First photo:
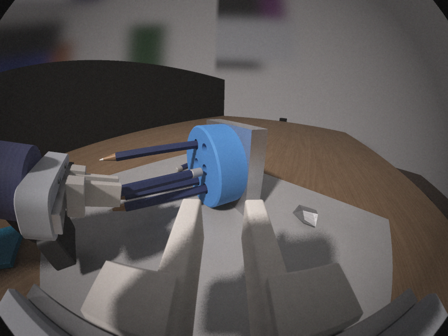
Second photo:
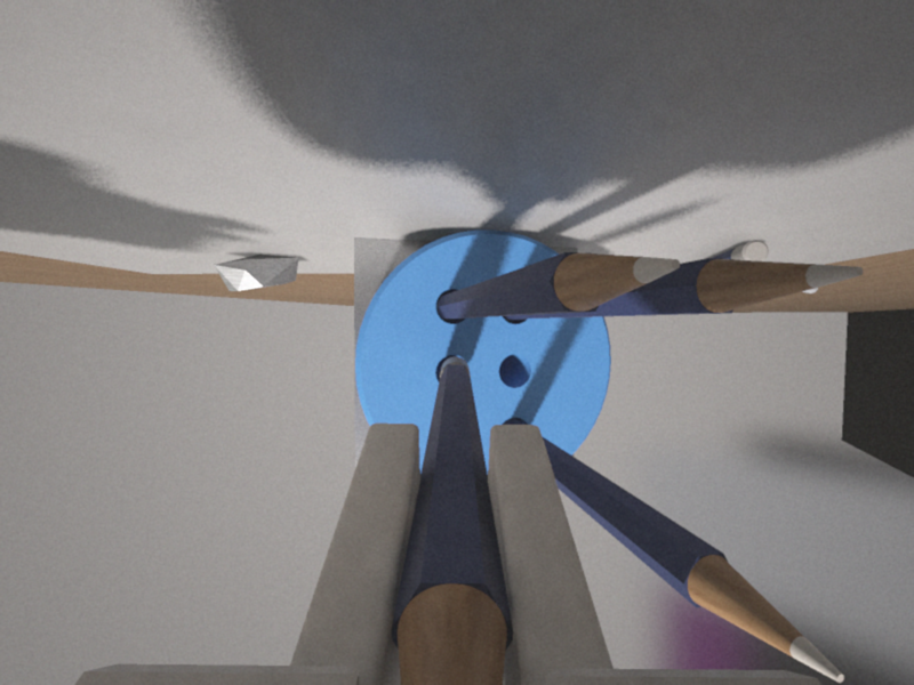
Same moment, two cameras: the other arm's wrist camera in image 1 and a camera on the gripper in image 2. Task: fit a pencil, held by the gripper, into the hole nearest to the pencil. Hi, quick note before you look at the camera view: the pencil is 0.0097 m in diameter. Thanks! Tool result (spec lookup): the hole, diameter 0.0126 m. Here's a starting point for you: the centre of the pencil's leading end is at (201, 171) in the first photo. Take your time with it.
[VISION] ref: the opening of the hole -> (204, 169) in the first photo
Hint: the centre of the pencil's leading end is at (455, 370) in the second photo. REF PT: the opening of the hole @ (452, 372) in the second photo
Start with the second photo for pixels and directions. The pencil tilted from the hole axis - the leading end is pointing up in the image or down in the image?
Up

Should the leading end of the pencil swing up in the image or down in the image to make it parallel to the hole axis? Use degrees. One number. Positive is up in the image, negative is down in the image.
-4

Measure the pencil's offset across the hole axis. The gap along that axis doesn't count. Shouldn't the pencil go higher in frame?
No
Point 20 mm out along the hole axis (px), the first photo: (187, 173)
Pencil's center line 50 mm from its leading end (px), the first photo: (158, 181)
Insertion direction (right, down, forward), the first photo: [0.86, -0.18, 0.48]
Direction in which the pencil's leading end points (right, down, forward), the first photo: [0.73, -0.18, 0.66]
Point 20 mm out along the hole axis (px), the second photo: (465, 379)
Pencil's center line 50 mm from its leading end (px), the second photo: (454, 407)
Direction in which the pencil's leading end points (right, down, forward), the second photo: [0.00, -0.11, 0.99]
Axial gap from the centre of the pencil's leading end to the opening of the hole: 4.5 mm
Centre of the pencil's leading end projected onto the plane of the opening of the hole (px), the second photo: (452, 368)
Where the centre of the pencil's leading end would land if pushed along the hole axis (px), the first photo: (204, 170)

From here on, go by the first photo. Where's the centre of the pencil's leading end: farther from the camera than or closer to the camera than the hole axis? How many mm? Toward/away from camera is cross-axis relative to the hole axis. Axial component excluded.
Farther, 0.5 mm

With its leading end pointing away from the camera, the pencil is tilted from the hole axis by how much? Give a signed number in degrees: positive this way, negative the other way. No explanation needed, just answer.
12

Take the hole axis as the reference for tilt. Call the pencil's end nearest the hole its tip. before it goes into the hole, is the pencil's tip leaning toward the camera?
no
